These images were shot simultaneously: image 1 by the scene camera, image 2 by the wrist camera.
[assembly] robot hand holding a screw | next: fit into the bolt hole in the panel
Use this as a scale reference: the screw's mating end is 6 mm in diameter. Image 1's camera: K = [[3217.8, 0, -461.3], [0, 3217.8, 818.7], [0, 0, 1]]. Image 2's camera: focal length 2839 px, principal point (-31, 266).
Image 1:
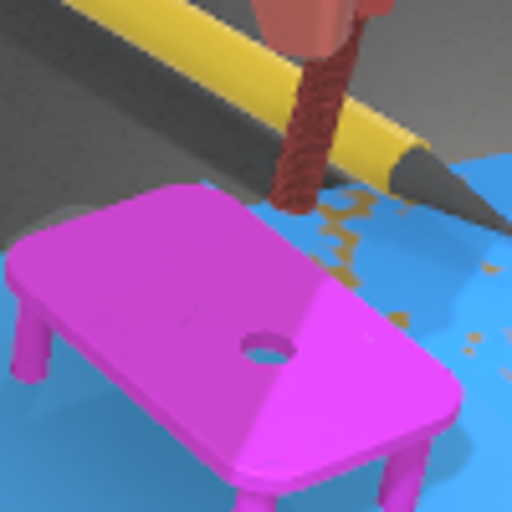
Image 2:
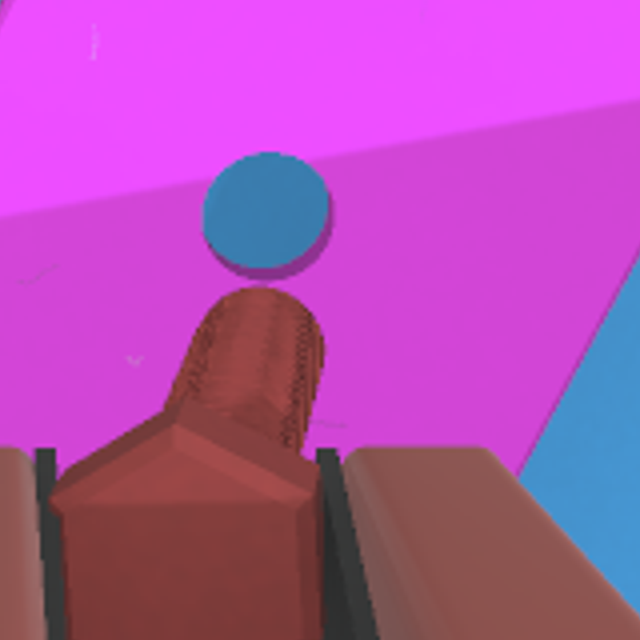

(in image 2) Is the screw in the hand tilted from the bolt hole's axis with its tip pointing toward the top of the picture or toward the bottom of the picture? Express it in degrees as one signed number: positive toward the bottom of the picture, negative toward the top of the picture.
0
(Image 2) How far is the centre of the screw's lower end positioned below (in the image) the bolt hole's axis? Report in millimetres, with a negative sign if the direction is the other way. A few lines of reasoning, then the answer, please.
Tip at (260, 347), bolt hole at (267, 217)
Gap along the axis ≈ 19.6 mm
Pushed straight in, it lands at (223, 243)
Its miss has a component of 26.4 px toward the bottom of the picture
Scale that way ≈ 18.75 px/mm
Offset = 26.4 / 18.75 = 1.4 mm
Answer: 1.4
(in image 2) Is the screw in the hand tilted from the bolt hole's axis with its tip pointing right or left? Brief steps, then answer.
Tip at (260, 347)
30 mm back along its center line: (183, 573)
If it were straight, that would be at (344, 582)
The difference has a component of 159.9 px left
At about 28.5 px/mm, that's 159.9 / 28.5 = 5.6 mm
Its back end leans asin(5.6 / 30) = 11° that way, so its tip points right
Answer: right
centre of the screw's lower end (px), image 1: (291, 205)
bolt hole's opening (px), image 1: (267, 347)
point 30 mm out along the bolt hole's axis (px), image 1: (307, 144)
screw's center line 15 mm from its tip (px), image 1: (322, 90)
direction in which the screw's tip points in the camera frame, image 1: [-0.11, 0.80, 0.59]
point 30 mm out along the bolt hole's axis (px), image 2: (341, 383)
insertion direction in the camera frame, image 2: [0.00, -0.25, 0.97]
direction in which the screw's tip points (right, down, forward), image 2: [0.19, -0.24, 0.95]
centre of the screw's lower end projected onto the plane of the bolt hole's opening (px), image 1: (265, 335)
